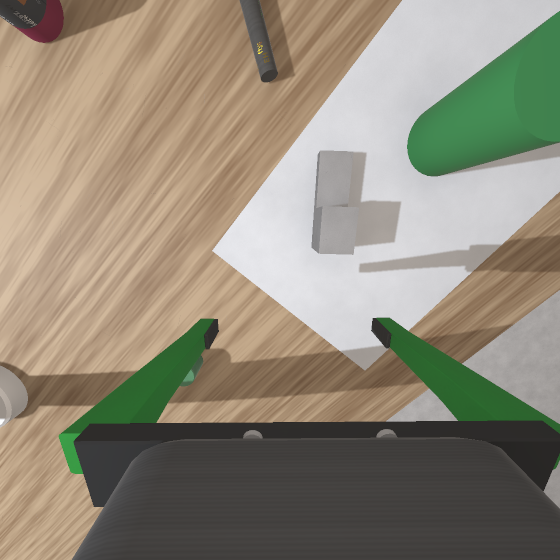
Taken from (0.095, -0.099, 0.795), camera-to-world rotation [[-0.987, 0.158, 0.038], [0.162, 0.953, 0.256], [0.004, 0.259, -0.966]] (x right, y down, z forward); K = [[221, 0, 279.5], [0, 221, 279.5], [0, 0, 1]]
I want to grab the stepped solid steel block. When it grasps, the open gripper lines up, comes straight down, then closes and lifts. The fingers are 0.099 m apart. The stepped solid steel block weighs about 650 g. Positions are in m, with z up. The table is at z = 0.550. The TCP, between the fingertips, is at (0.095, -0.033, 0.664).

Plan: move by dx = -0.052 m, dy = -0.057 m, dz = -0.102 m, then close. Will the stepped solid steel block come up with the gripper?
Yes
